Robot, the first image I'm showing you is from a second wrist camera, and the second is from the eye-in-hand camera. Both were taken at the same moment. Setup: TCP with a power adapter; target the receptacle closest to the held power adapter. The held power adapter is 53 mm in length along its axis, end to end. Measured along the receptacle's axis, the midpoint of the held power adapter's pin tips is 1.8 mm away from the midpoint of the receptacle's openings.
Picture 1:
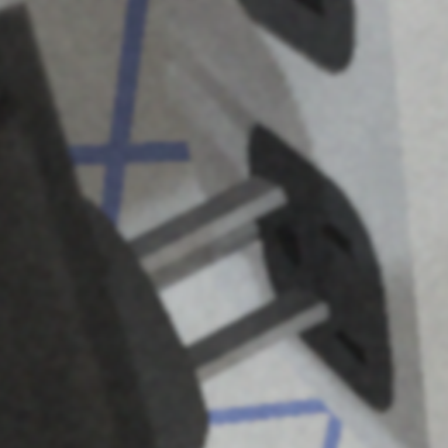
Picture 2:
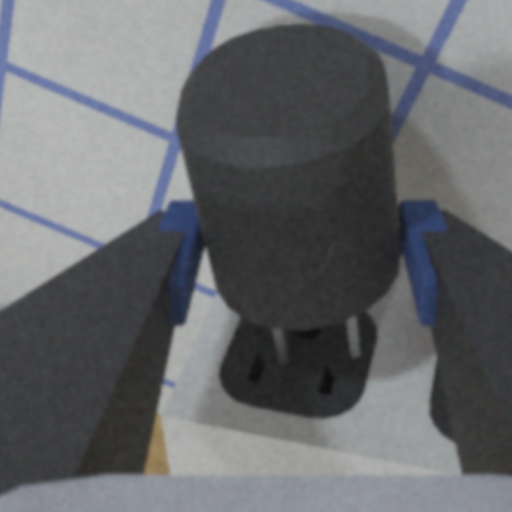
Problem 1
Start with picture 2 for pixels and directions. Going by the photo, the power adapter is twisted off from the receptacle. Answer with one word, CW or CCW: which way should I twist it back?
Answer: CW
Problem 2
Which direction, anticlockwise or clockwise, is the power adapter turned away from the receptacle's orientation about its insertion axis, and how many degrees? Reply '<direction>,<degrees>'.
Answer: anticlockwise,13.7
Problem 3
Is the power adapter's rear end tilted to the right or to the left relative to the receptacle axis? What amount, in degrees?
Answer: 6.8° left
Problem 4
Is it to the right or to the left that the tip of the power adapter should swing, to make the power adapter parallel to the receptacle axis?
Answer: Left
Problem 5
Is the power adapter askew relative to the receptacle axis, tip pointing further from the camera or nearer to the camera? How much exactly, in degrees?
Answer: 0.8° nearer
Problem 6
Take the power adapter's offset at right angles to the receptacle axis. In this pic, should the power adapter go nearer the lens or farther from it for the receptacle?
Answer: Nearer
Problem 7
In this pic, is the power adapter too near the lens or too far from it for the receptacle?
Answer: Too far
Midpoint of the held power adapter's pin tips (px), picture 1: (273,231)
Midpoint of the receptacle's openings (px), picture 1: (315,266)
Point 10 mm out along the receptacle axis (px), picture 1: (225,302)
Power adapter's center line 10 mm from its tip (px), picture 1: (187,277)
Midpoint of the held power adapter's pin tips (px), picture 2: (319,327)
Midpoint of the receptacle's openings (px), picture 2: (300,351)
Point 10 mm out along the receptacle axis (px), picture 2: (299,312)
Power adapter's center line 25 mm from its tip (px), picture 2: (302,221)
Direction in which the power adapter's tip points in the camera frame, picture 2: [0.12, 0.78, 0.62]
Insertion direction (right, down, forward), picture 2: [0.00, 0.77, 0.64]
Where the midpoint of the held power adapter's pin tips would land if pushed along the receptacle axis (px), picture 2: (319,334)
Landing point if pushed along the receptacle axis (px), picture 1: (289,225)
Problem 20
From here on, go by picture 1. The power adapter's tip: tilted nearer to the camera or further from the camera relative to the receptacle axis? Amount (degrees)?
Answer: 3.4° nearer
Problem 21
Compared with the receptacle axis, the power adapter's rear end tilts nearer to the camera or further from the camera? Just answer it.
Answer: Further
